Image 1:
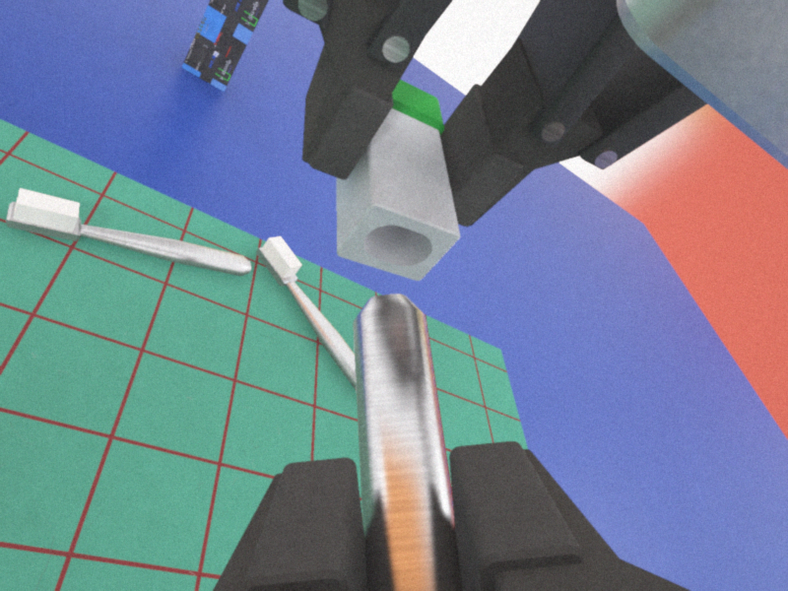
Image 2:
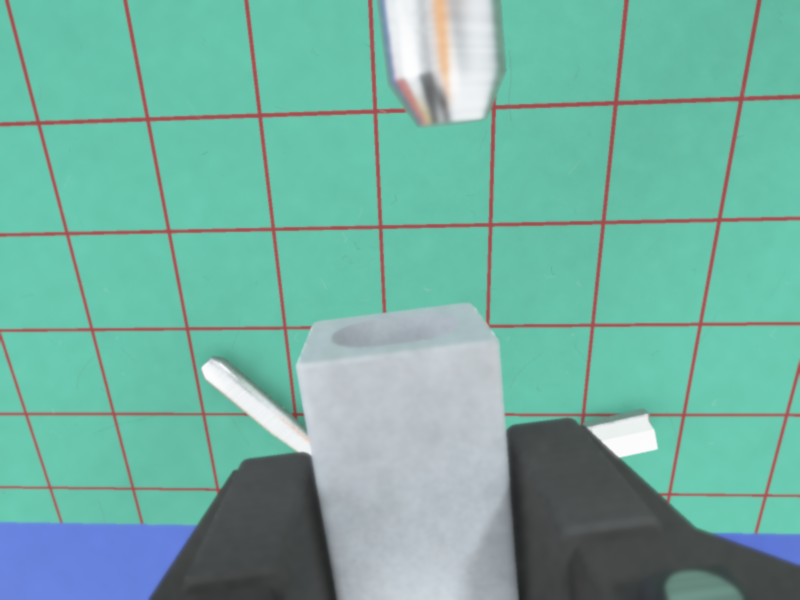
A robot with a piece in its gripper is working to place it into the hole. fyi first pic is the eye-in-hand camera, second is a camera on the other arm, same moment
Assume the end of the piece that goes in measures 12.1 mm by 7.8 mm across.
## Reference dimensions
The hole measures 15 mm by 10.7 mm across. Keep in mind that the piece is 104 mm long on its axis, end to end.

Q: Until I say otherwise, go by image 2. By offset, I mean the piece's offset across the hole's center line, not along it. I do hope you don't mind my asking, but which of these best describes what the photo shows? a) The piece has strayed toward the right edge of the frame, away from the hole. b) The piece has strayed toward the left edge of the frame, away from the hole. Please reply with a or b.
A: a

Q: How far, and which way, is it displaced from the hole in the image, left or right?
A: 8.4 mm right

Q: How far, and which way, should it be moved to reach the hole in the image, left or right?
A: 8.4 mm left

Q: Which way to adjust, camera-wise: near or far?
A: Far.

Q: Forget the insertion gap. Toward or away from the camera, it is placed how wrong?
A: Too much toward the camera
